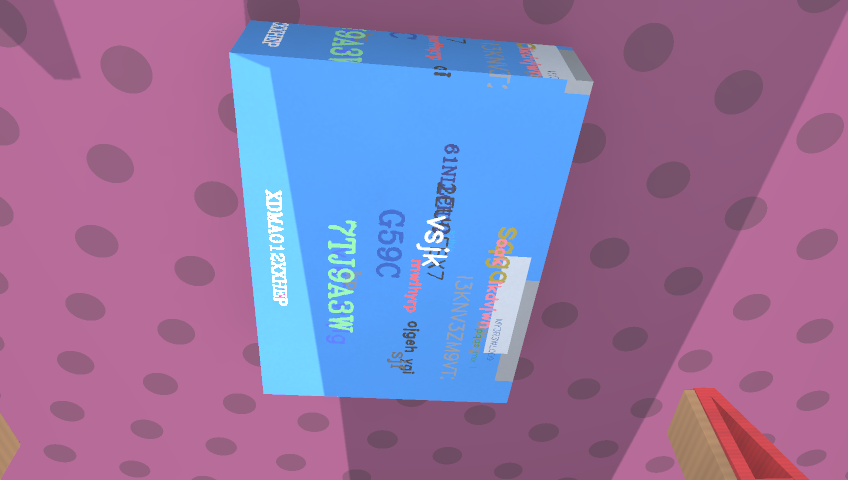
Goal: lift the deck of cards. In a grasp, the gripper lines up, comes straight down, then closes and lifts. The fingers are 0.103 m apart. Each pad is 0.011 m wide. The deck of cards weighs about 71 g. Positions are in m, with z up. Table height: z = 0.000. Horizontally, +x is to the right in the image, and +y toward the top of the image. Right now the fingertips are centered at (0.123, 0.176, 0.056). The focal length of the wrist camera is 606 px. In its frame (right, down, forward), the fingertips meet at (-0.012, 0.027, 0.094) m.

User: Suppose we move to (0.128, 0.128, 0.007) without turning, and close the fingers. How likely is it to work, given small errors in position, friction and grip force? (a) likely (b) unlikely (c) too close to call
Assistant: c

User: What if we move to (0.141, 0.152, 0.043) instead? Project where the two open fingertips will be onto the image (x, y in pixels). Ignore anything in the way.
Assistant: (183, 440) and (709, 431)
